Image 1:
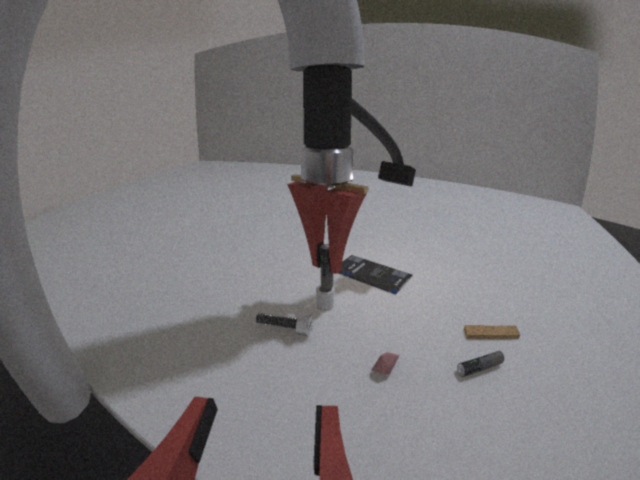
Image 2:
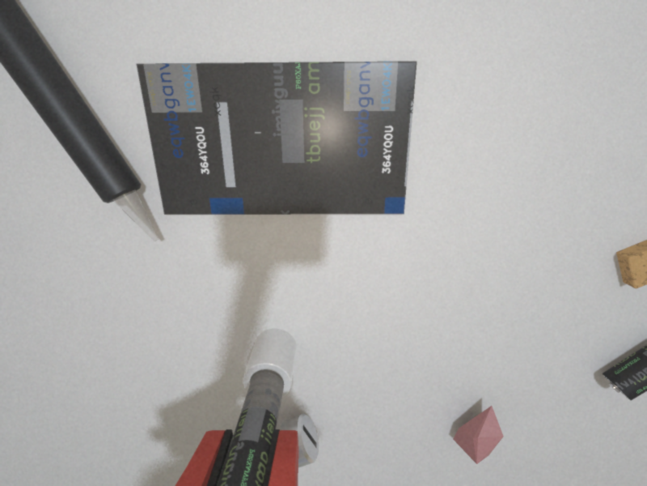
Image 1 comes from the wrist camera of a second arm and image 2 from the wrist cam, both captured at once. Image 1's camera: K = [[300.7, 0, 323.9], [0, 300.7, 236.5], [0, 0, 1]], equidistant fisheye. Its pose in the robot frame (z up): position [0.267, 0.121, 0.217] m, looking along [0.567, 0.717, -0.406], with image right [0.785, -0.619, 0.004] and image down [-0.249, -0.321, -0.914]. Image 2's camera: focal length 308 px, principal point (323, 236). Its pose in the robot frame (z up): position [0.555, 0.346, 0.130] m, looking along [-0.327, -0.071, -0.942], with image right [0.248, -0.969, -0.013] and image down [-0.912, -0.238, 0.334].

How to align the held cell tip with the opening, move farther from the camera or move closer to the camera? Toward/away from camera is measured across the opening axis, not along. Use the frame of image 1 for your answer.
closer

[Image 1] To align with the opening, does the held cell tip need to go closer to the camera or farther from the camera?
closer

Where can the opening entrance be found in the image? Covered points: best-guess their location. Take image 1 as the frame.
(325, 288)

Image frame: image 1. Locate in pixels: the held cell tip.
(326, 286)

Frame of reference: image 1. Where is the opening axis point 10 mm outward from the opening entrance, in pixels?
(325, 281)

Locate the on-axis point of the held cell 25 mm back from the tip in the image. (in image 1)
(326, 267)

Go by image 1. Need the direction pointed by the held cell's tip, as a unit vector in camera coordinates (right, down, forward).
[0.01, 0.92, 0.39]

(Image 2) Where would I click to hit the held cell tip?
(267, 385)

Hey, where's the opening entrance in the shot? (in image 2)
(266, 383)

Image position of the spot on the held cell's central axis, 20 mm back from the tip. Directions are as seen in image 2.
(256, 428)

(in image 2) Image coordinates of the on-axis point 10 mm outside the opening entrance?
(262, 402)

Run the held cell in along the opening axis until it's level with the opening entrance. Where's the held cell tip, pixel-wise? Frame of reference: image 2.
(268, 379)

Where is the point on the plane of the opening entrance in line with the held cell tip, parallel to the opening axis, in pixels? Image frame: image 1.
(326, 288)

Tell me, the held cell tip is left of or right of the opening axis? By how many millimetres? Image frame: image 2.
0.4 mm right
